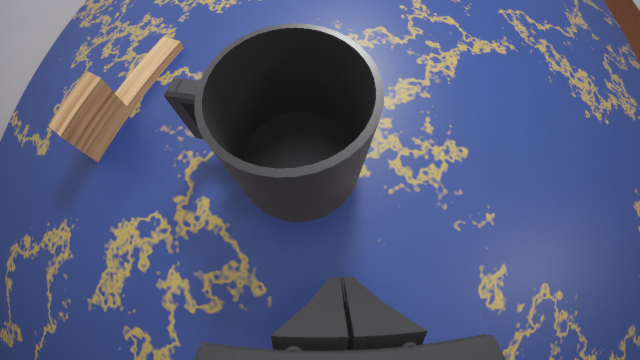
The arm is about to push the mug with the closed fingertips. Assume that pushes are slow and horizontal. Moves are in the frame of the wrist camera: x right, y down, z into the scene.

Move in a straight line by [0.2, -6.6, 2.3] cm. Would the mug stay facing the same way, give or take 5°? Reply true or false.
false

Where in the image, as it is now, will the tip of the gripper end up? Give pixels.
[341, 138]

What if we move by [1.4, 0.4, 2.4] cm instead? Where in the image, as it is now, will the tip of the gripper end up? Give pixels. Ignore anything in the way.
[364, 272]

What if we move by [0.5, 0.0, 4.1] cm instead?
[345, 257]

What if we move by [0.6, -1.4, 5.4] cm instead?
[344, 229]

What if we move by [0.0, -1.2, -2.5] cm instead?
[346, 271]

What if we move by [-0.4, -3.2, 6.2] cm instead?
[328, 199]
